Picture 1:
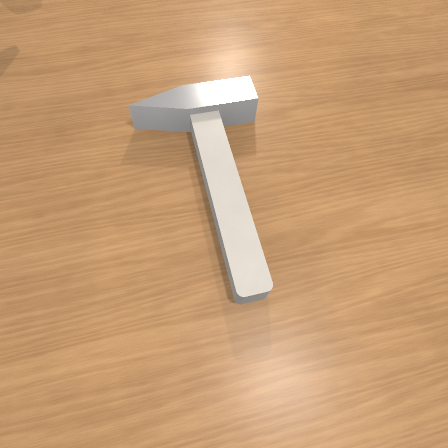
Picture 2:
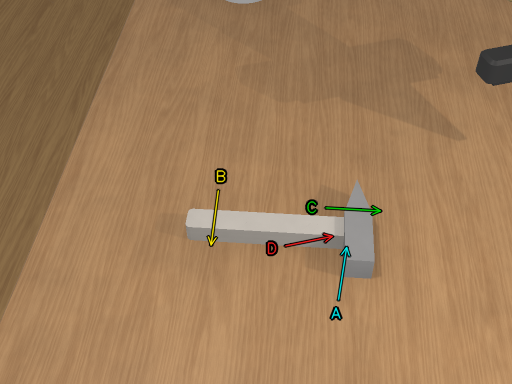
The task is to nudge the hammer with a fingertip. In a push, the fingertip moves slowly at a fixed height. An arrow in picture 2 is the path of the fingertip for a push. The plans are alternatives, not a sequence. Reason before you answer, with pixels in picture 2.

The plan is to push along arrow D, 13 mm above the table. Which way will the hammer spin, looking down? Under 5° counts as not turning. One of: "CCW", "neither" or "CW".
Center of mass: (348, 234)
Path: (285, 245) to (332, 236)
Looking along the push, its line passes 1 mm left of the center of mass.
The fingertip meets that side 71° from head-on, so it slides along it, and the force ends up left of the center of mass.
That turns it clockwise.
Answer: CW

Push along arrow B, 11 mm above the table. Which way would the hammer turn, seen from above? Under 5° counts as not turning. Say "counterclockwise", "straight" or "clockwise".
Center of mass: (348, 234)
Path: (218, 190) to (211, 244)
Looking along the push, its line passes 134 mm right of the center of mass.
Pushing on the right turns it counterclockwise.
Answer: counterclockwise
